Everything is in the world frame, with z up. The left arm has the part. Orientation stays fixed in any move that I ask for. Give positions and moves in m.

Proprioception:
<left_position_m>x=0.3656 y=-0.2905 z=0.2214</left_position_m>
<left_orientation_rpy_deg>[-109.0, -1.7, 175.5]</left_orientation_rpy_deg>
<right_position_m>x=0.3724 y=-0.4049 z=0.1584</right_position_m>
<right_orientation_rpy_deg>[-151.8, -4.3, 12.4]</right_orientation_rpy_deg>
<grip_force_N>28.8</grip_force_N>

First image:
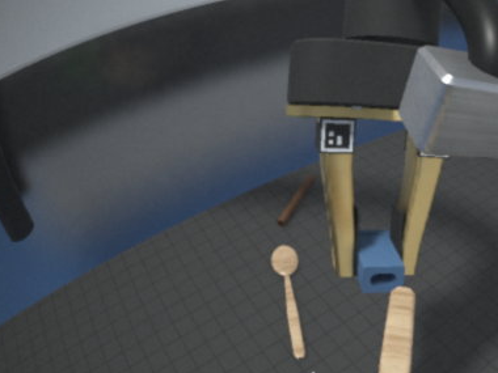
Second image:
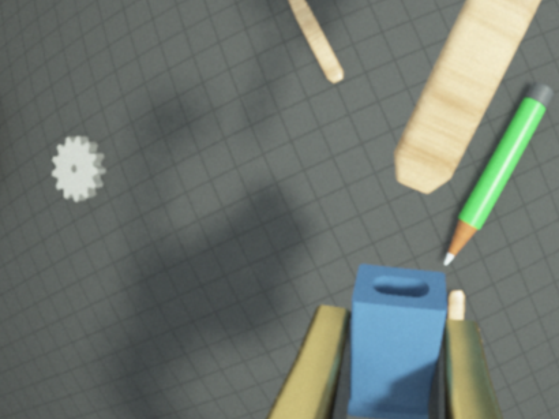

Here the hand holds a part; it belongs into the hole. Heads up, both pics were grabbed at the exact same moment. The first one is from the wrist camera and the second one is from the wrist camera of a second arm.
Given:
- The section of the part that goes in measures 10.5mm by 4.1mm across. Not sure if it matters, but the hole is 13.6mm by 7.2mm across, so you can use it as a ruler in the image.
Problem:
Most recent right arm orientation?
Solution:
[-151.8, -4.3, 12.4]
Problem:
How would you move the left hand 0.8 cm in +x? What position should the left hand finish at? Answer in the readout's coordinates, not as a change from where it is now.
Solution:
x=0.3736 y=-0.2905 z=0.2214
